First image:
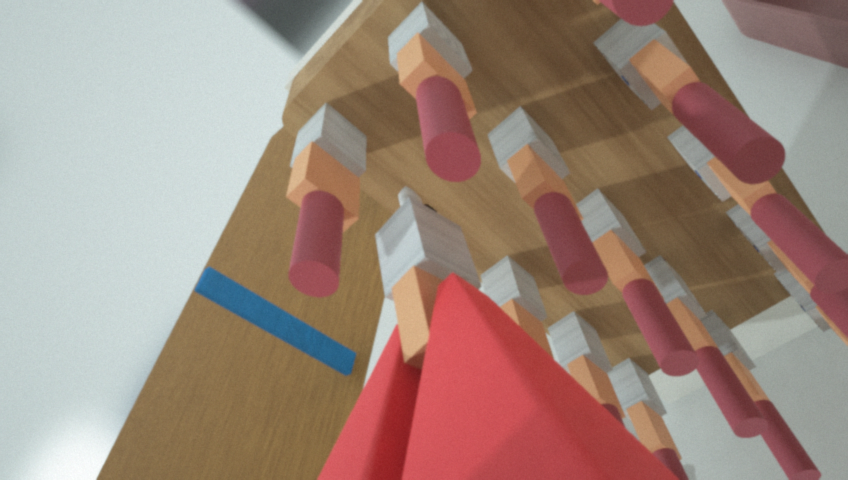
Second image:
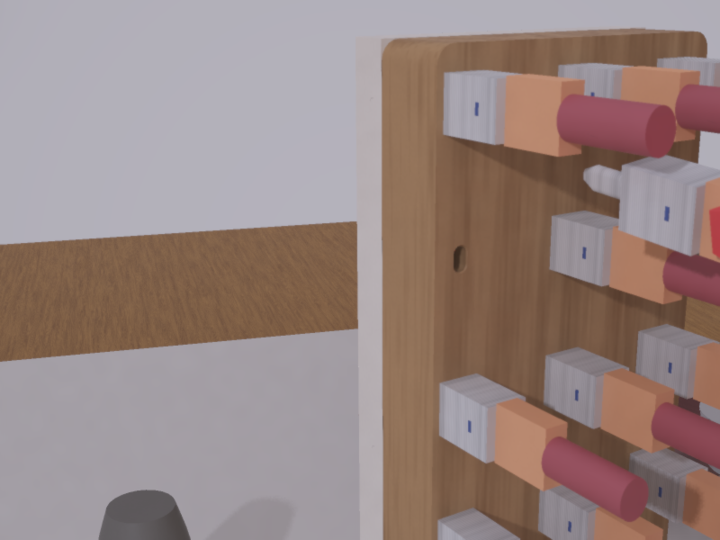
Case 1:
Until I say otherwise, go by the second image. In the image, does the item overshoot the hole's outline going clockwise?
No.
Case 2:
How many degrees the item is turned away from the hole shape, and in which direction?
6.4° counterclockwise
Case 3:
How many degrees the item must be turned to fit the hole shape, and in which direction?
6.4° clockwise
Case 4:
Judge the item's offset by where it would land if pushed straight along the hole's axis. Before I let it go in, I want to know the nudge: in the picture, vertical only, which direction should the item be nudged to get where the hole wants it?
Down
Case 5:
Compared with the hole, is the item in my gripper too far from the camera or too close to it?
It's too far from the camera.
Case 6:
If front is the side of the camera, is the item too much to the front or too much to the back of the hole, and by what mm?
Too much to the back, 4.4 mm.
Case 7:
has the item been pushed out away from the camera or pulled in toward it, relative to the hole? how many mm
pushed out away from the camera, 4.4 mm
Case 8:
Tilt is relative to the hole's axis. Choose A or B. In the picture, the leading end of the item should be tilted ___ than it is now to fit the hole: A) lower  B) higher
A
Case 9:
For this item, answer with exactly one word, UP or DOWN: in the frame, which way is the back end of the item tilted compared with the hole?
DOWN
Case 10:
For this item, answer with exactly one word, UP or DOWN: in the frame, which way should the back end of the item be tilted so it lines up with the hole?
UP
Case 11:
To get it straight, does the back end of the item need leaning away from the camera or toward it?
Toward the camera
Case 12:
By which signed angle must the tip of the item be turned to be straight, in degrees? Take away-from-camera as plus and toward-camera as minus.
+4.0°
